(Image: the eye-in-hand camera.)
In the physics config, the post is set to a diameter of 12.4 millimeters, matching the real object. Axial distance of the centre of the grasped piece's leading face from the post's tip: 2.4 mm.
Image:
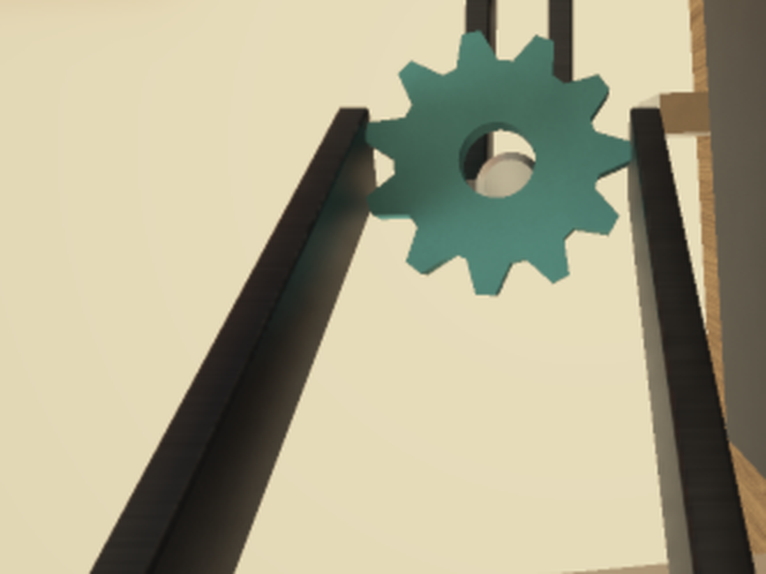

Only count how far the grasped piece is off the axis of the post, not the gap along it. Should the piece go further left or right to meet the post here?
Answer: right

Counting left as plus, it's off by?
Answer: 1.6 mm

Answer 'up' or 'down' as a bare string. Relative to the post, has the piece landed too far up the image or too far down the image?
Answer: up

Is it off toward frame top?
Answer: Yes

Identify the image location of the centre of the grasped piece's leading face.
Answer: [500, 166]

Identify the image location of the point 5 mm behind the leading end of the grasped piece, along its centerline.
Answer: [498, 162]

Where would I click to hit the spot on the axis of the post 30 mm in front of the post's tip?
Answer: [497, 159]

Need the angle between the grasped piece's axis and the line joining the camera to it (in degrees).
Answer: 9

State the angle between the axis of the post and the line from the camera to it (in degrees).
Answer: 8

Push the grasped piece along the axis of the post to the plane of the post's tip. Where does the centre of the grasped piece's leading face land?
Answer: [501, 168]

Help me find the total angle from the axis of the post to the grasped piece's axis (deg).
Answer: 0
